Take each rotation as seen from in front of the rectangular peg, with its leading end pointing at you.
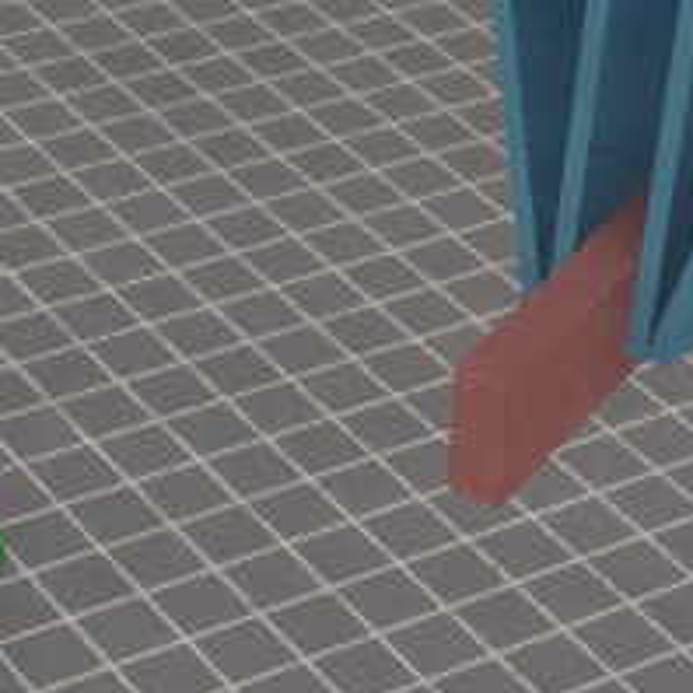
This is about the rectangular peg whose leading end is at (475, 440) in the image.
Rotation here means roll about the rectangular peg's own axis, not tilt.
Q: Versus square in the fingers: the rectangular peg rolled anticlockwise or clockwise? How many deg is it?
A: Clockwise, 3 degrees
